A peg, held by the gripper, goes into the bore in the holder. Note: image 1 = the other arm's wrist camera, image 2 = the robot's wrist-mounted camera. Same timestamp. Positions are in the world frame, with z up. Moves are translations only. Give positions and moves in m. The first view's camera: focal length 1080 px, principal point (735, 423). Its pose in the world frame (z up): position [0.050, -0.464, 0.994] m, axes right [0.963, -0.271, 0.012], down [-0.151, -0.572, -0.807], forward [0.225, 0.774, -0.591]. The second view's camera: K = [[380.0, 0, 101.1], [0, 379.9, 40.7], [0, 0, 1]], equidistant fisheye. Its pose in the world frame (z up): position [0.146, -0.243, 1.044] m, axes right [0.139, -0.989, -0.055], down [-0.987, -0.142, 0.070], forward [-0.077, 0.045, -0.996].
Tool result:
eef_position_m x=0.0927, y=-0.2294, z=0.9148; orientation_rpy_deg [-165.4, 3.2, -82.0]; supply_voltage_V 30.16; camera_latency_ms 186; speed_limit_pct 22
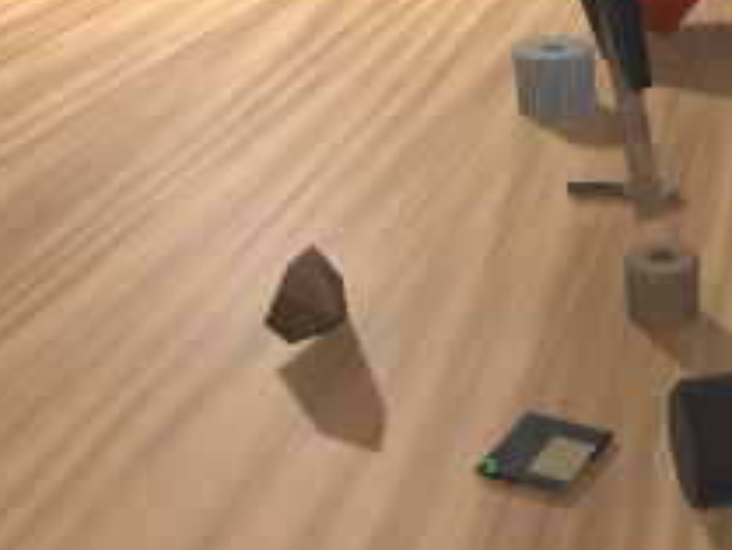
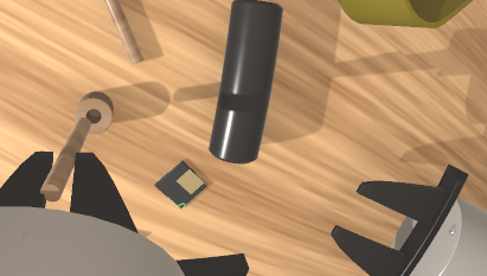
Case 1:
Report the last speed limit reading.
22%
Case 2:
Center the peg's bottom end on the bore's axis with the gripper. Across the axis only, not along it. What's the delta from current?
x=0.0016, y=-0.0035, z=0.0000
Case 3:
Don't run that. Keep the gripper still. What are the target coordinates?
x=0.0927, y=-0.2294, z=0.9148
